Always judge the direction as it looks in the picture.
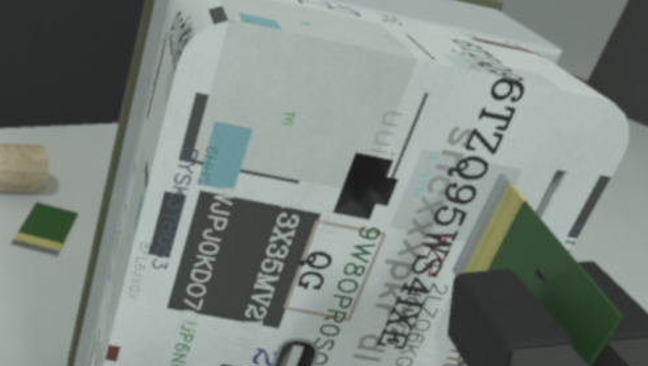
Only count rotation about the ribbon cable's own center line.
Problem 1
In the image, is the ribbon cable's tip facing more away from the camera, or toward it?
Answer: Away

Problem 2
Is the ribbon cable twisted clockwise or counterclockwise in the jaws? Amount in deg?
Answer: 18° clockwise

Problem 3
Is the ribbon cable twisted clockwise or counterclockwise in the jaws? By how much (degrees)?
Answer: 18° clockwise
